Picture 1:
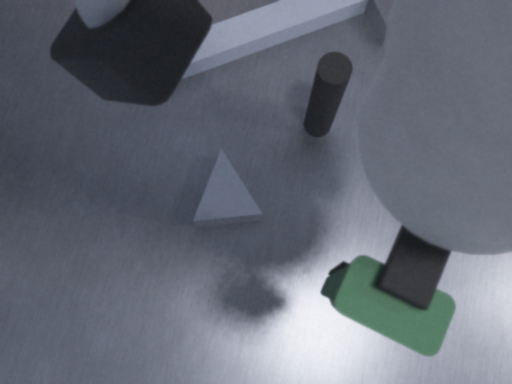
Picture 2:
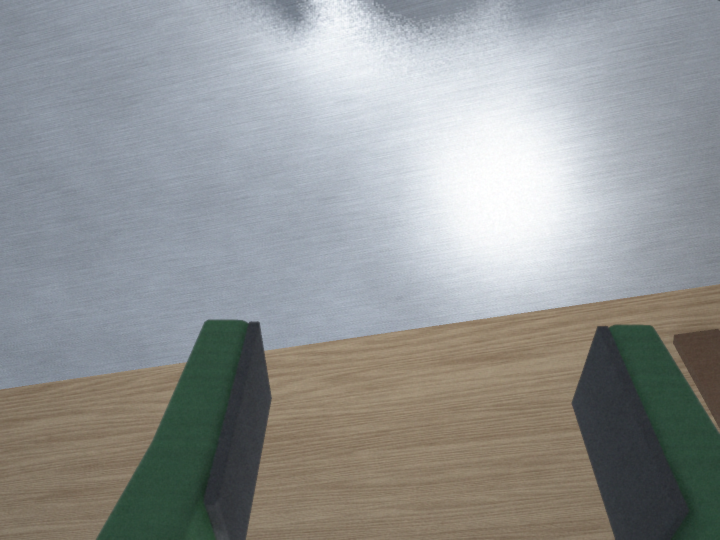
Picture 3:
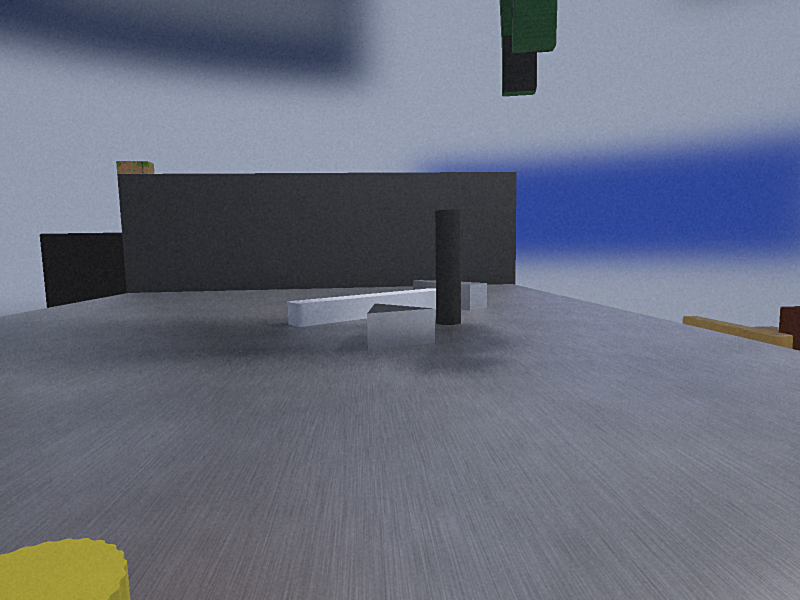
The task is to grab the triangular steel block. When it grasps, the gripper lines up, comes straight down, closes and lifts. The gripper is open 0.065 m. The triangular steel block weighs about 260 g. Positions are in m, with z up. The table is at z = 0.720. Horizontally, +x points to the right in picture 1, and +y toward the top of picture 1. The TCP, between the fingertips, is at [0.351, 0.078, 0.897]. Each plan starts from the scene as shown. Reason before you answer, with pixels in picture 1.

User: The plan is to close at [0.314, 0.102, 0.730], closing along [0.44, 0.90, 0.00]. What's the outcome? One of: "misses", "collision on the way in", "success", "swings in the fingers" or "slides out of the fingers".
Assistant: Open fingertips: [262, 265] and [299, 188]
Their height above the table: 0.010 m
Way in: clear.
Between the pads: nothing. They close 0.004 m to the side of it.
Answer: misses

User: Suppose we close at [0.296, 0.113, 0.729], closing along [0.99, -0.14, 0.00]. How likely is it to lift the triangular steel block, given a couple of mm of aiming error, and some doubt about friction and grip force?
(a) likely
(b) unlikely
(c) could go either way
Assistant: Open fingertips: [215, 207] and [300, 219]
Their height above the table: 0.009 m
Way in: a finger hits the triangular steel block at [210, 217].
Answer: b

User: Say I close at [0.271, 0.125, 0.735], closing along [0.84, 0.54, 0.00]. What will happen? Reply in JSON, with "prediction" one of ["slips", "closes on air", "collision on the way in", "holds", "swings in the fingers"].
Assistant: Open fingertips: [186, 218] and [260, 173]
Their height above the table: 0.015 m
Way in: clear.
The fingers overlap it by 0.010 m from their tips.
Width at the pads: 0.045 m
Once gripped, the pads press on it head-on.
Weight: about 260 g
Center of mass: [226, 197], 0.005 m horizontally from the middle of where it's gripped
The pads can hold that.
Answer: {"prediction": "holds"}

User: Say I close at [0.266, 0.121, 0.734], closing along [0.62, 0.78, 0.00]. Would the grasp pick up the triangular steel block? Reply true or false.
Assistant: Open fingertips: [189, 235] and [244, 169]
Their height above the table: 0.014 m
Way in: clear.
The fingers overlap it by 0.011 m from their tips.
Width at the pads: 0.050 m
Once gripped, the pads press on it about 10° from head-on.
Weight: about 260 g
Center of mass: [226, 197], 0.006 m horizontally from the middle of where it's gripped
The pads can hold that.
Answer: true

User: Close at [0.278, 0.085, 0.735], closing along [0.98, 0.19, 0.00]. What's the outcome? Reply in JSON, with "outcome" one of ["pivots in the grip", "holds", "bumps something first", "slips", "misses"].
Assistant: Open fingertips: [189, 257] and [276, 240]
Their height above the table: 0.015 m
Way in: clear.
Between the pads: nothing. They close 0.008 m to the side of it.
Answer: {"outcome": "misses"}
